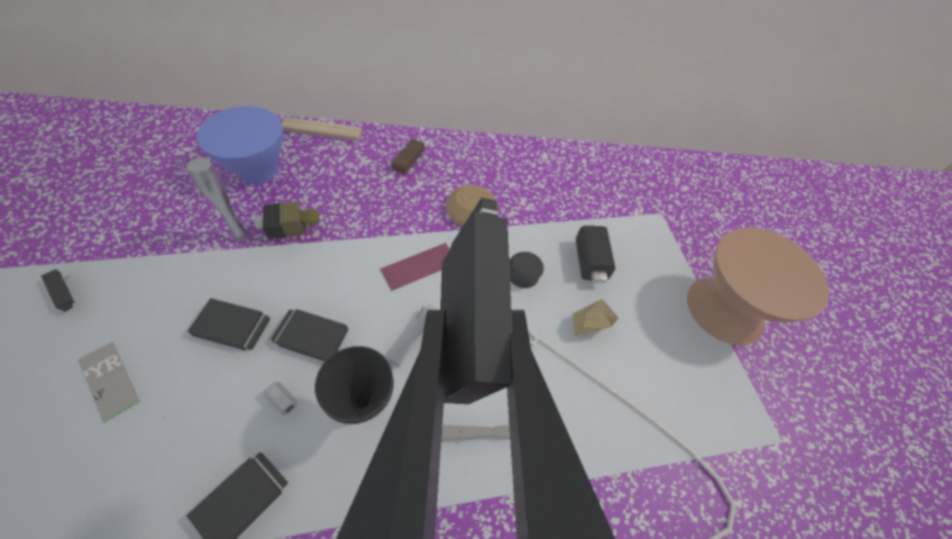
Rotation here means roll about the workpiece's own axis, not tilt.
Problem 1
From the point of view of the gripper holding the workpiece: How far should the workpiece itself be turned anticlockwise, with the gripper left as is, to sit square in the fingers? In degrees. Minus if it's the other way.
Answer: 20

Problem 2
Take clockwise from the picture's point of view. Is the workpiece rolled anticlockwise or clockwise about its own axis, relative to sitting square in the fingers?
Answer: Clockwise

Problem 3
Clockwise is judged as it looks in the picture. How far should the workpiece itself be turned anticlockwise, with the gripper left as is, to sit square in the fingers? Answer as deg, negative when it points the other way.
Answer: 20
